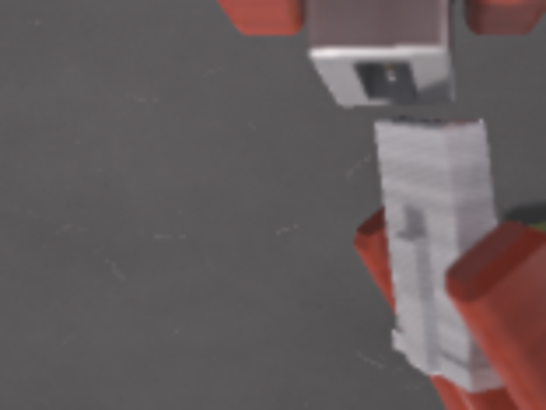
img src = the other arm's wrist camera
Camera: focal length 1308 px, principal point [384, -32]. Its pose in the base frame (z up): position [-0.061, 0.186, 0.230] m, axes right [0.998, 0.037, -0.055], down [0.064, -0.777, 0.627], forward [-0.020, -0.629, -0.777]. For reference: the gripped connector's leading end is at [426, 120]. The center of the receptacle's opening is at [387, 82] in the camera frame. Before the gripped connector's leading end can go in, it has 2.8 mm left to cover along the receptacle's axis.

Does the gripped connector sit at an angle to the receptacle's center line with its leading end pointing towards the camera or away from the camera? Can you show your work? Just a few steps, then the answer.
If it were straight, the gripped connector would be seen about 81° from end-on
It's seen about 94° from end-on
Its rear end leans 94 - 81 = 13° away from the camera, so its leading end points towards the camera
Answer: Towards
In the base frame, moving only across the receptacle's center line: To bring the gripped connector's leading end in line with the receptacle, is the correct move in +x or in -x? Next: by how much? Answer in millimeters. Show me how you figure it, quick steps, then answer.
Move right ≈ -3.6 mm, along [1.00, 0.06, -0.05]
Move away from the camera ≈ -5.4 mm, along [0.02, -0.81, -0.58]
x: -3.6 × 1.0 + -5.4 × 0.02 = -3.7 mm
Answer: -x, 3.7 mm
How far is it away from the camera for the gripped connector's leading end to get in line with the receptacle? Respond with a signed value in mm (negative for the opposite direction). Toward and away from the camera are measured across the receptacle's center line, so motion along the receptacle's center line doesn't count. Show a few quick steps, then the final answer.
Leading end at [426, 120], receptacle at [387, 82]
Gap along the axis ≈ 2.8 mm
Pushed straight in, it lands at [425, 91]
Its miss has a component of 10.1 px away from the camera
Scale that way ≈ 1.87 px/mm
Offset = 10.1 / 1.87 = 5.4 mm
Answer: -5.4
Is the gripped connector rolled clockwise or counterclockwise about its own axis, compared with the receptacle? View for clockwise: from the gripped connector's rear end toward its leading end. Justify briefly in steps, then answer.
Across its leading end, its midline runs from [404, 123] to [447, 117]
Matched to the receptacle, that would run from [403, 123] to [449, 118]
So it's rolled about 22° clockwise
Answer: Clockwise
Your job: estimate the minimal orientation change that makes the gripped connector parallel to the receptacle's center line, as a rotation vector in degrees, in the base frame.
[-13, -5, -3]
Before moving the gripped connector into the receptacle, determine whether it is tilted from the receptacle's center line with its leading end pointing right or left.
Left
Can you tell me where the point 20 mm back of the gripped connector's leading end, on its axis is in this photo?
[449, 326]
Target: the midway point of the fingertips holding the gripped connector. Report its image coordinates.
[433, 229]
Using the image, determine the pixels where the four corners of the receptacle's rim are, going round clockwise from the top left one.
[350, 62], [410, 60], [419, 99], [368, 100]
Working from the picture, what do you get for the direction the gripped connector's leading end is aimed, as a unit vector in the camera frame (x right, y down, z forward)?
[-0.11, -0.99, 0.04]
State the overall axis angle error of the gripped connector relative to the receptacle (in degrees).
14 deg
